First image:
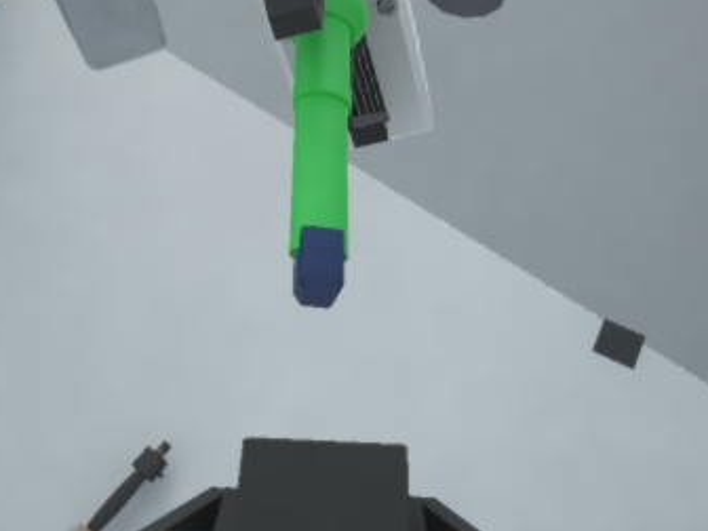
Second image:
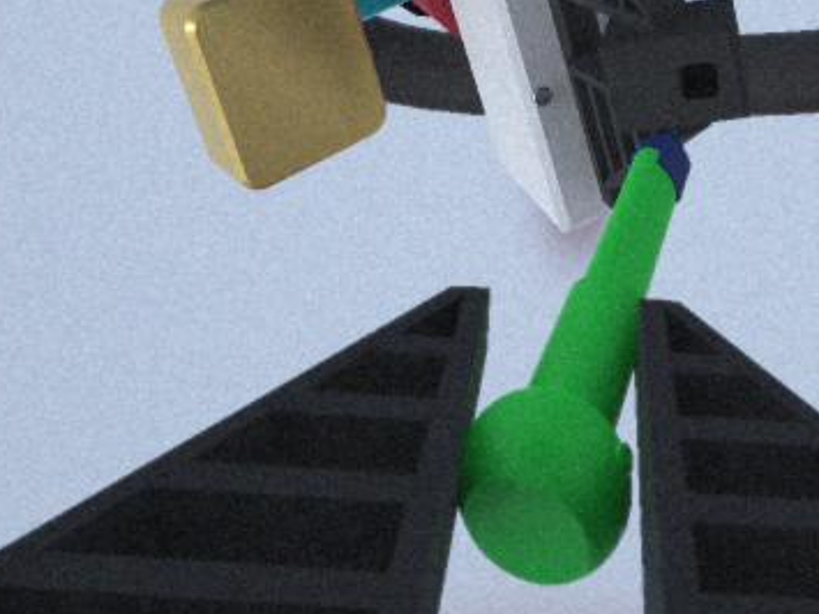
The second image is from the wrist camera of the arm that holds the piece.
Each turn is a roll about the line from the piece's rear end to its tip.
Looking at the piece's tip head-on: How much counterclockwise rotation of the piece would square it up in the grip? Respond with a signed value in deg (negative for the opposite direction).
30
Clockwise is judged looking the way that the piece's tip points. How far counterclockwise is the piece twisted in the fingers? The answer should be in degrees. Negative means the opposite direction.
30
